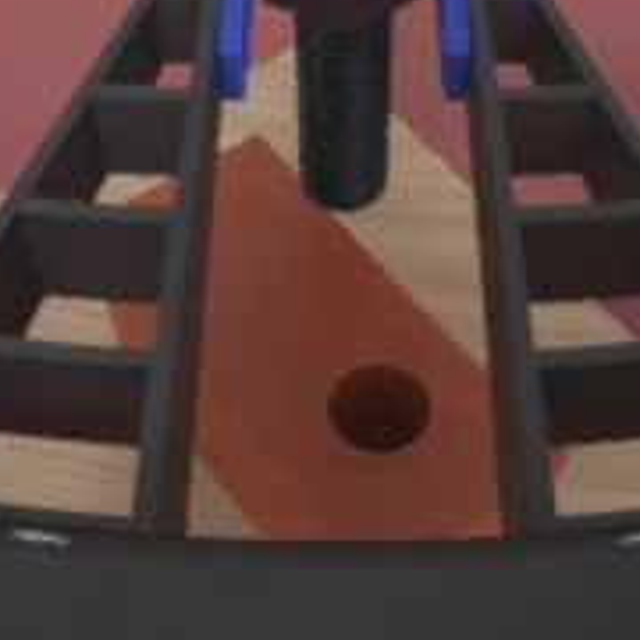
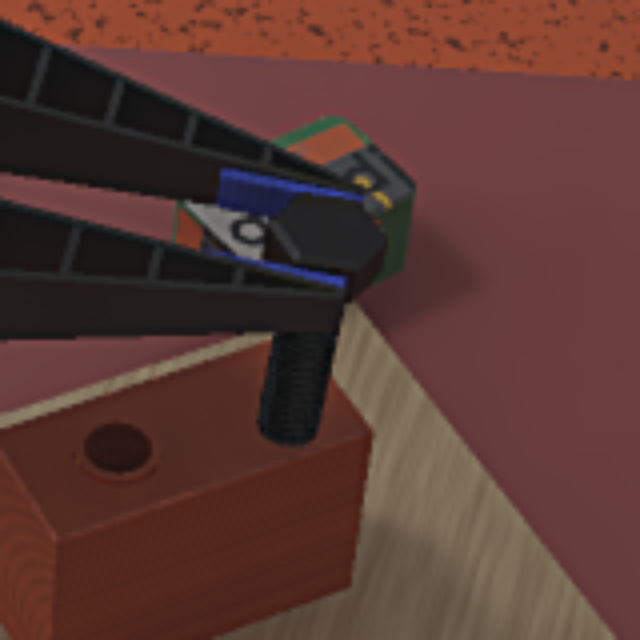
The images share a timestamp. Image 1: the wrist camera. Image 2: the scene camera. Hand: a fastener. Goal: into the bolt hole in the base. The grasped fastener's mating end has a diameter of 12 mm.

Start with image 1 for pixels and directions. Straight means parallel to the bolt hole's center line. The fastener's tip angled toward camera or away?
toward

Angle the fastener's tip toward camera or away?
away

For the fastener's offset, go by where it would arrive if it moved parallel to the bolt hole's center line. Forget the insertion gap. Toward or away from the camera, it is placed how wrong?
Too far away from the camera

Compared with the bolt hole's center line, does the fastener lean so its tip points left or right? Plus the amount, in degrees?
Right, 1 degree

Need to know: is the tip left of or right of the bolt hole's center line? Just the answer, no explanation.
Left

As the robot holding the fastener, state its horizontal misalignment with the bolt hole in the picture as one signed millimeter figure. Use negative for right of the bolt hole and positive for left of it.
+7 mm
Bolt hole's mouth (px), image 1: x=379, y=408
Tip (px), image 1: x=343, y=180
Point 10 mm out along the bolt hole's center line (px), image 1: x=383, y=377
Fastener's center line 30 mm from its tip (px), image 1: x=343, y=31
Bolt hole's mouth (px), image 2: x=117, y=447
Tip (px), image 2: x=287, y=425
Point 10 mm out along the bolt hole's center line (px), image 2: x=120, y=410
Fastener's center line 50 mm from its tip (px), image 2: x=328, y=227
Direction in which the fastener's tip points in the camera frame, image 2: [-0.13, 0.74, 0.66]
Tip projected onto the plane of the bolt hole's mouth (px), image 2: x=283, y=457
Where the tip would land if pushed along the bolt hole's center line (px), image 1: x=342, y=213

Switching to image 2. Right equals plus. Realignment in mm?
-31 mm

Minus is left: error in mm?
31 mm
